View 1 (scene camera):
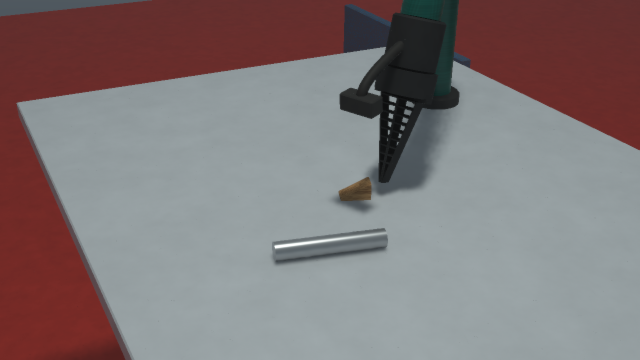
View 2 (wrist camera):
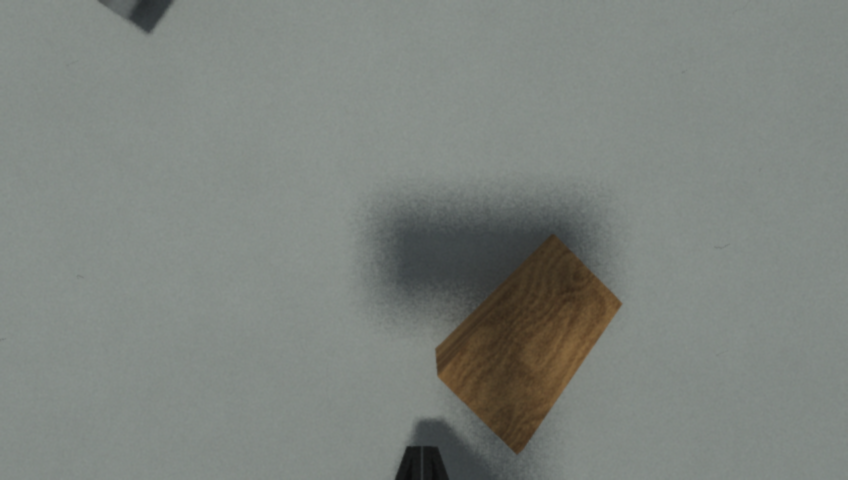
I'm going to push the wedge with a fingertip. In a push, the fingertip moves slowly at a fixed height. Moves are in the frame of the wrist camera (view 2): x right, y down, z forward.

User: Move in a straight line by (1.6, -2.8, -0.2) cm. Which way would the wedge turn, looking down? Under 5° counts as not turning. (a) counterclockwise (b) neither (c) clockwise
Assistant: c

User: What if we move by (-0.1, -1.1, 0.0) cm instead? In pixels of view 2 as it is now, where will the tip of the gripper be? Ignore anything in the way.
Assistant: (417, 428)

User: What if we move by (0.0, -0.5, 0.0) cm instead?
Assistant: (421, 455)

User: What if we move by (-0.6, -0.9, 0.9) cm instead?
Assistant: (396, 422)

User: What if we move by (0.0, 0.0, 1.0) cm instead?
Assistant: (422, 459)
